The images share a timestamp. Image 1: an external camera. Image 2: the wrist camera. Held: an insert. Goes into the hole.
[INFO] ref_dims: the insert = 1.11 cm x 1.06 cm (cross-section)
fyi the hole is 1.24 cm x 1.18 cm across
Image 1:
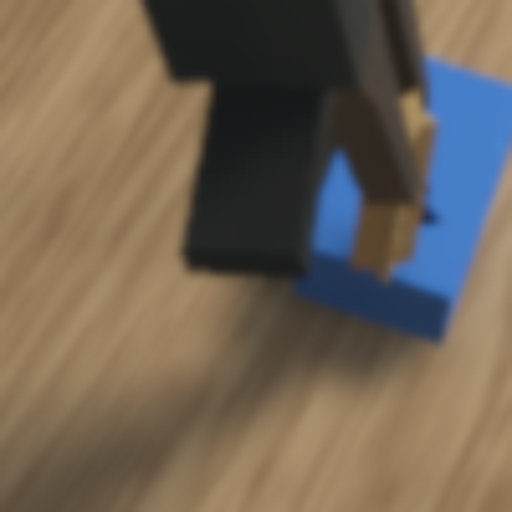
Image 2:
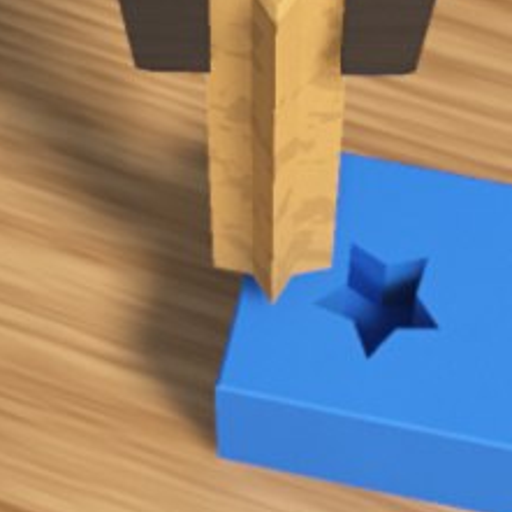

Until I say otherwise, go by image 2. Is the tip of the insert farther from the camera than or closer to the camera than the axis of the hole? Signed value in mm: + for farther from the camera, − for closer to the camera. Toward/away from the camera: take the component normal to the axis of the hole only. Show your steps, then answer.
Image 2: lower end at [272, 252], hole at [379, 297]
Image 1: lower end at [379, 256], hole at [407, 210]
Let g be the gap along the axis, d the offset away from image 2's camera, and s the offset to the right in image 2
s ≈ -10.5 mm
In image 2 it looks 2.8 mm out along the axis: 0.44 g + 0.89 d + 0.06 s = 2.8
In image 1 it looks -3.5 mm across the axis (right is positive): -1.0 d + 0.03 s = -3.5
Solving: g = 1.4 mm, d = 3.2 mm
Final answer: 3.2
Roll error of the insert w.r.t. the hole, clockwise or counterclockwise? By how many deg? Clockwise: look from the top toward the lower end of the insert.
counterclockwise, 12°
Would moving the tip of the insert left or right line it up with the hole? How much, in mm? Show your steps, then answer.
Lower end at [272, 252], hole at [379, 297]
Gap along the axis ≈ 1.5 mm
Pushed straight in, it lands at [272, 259]
Its miss has a component of 109.5 px left
Scale that way ≈ 10.43 px/mm
Offset = 109.5 / 10.43 = 10.5 mm
Final answer: right, 10.5 mm
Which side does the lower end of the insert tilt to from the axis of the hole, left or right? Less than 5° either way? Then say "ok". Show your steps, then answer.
Lower end at [272, 252]
30 mm back along its center line: [275, 80]
If it were straight, that would be at [275, 80]
The difference has a component of 0.1 px left
At about 12.27 px/mm, that's 0.1 / 12.27 = 0.0 mm
Its top leans asin(0.0 / 30) = 0° that way
Final answer: ok
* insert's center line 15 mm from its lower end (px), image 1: [386, 213]
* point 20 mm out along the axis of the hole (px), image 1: [418, 151]
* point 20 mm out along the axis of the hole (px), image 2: [393, 193]
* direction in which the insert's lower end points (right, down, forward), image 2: [-0.03, 0.56, 0.83]
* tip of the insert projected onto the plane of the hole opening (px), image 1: [378, 260]
